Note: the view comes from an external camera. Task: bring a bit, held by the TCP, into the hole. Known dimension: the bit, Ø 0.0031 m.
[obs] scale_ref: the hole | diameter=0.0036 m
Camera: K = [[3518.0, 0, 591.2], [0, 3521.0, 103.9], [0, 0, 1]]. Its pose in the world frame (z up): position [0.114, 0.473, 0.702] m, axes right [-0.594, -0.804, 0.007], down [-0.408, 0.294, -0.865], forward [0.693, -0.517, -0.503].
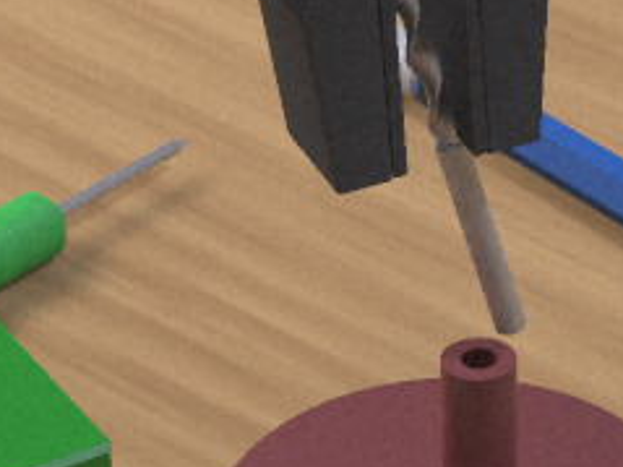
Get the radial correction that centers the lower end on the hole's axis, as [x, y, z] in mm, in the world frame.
[0.7, 3.4, 0.0]

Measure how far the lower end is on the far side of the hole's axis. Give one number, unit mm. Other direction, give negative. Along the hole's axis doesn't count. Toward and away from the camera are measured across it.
+1.4

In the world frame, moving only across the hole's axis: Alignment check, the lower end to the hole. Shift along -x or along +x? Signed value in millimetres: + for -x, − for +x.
-0.7

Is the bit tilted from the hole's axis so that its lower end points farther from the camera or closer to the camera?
Farther

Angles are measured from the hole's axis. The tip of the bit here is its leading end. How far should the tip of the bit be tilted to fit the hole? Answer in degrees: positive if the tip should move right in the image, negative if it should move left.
-14°

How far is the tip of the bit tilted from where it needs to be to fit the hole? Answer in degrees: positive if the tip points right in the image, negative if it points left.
+14°

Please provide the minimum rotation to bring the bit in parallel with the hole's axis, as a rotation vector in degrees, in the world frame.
[15, -2, 0]
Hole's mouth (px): (478, 358)
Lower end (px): (511, 326)
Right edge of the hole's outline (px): (497, 358)
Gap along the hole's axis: 2.8 mm
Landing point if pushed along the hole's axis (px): (511, 350)
